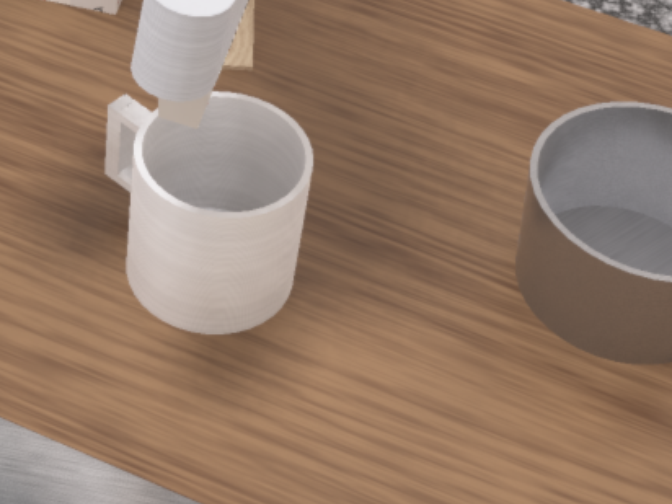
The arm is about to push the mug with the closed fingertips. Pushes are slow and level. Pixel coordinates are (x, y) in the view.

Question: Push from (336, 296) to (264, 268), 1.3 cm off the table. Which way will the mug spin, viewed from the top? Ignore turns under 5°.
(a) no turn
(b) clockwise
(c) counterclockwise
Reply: a
